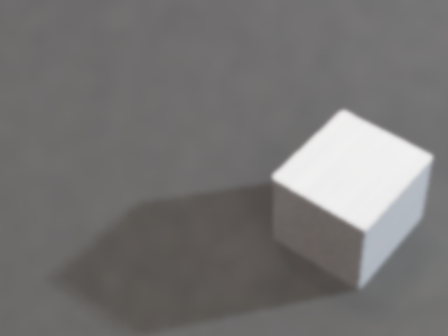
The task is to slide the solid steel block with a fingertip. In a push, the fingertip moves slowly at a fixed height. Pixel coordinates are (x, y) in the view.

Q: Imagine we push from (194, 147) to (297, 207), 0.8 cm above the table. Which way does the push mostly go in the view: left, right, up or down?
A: right

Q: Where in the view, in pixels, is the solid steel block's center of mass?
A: (350, 198)

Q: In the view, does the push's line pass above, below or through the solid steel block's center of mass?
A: Below it

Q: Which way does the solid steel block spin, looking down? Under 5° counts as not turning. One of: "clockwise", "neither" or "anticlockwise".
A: anticlockwise
